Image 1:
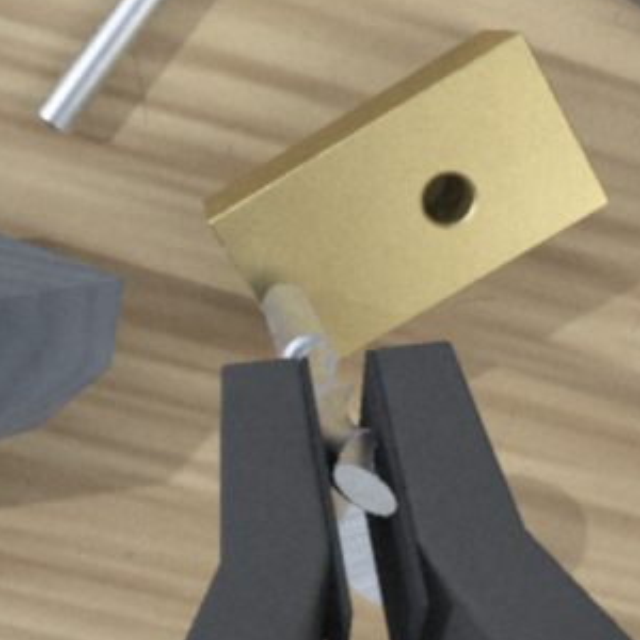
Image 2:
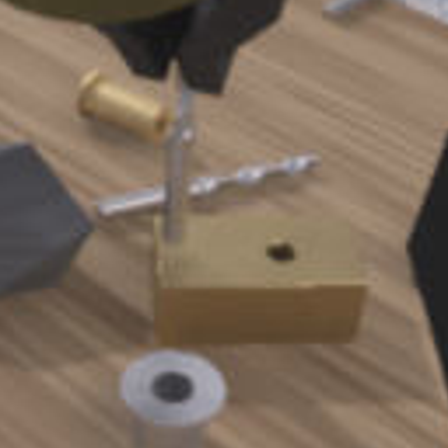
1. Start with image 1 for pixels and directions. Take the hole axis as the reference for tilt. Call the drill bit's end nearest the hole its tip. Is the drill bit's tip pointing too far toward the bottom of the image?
Yes
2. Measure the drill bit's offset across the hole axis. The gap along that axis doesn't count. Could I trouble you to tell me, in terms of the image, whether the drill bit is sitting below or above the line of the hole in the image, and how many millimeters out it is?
Below, 15 mm
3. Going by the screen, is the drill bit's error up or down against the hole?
The error is down on the screen.
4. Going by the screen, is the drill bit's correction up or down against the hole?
The correction is up on the screen.
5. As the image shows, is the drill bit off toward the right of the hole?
No
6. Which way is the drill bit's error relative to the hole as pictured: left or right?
Left
